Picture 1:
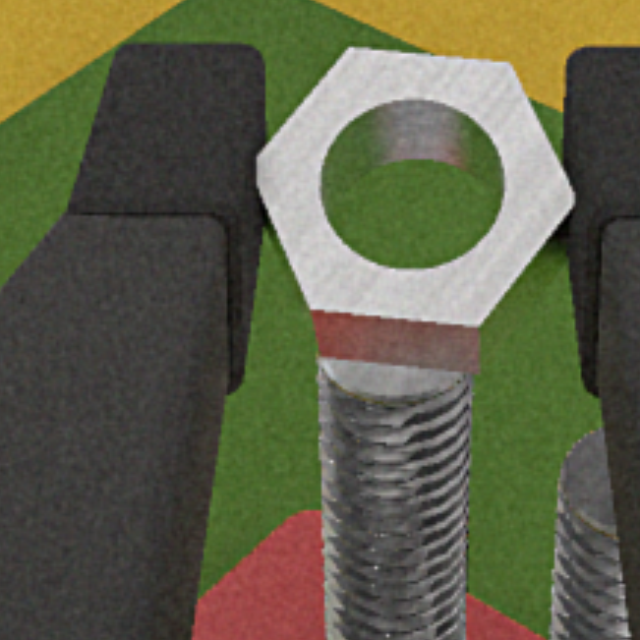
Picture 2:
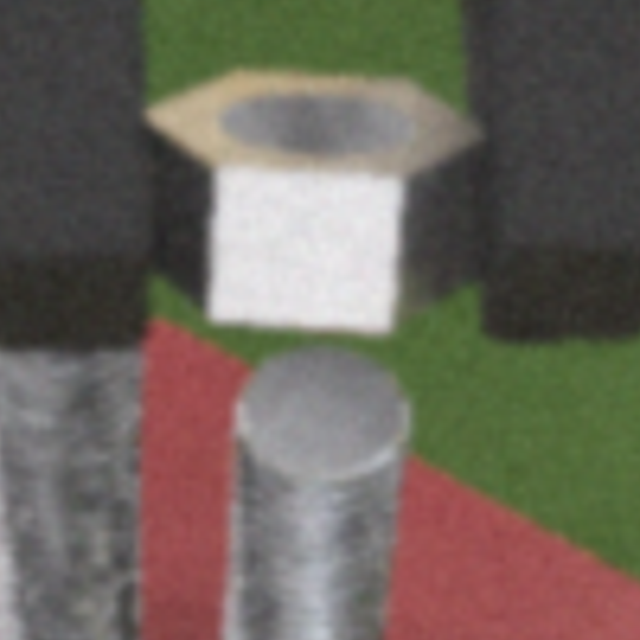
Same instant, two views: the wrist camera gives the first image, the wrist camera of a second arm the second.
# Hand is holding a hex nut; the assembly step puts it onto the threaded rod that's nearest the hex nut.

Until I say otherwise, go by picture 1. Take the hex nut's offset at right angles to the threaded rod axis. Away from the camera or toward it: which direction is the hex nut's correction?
Away from the camera.
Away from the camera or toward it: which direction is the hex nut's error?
Toward the camera.
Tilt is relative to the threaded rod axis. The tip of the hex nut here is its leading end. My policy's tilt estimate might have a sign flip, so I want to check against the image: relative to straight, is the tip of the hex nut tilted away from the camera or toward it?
The tip is tilted away from the camera.
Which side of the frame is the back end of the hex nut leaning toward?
Left
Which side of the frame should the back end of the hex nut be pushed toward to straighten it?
Right
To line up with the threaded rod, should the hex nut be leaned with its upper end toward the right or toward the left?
Its upper end should be leaned toward the right.
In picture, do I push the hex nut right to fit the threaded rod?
No
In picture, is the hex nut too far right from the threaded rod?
Yes
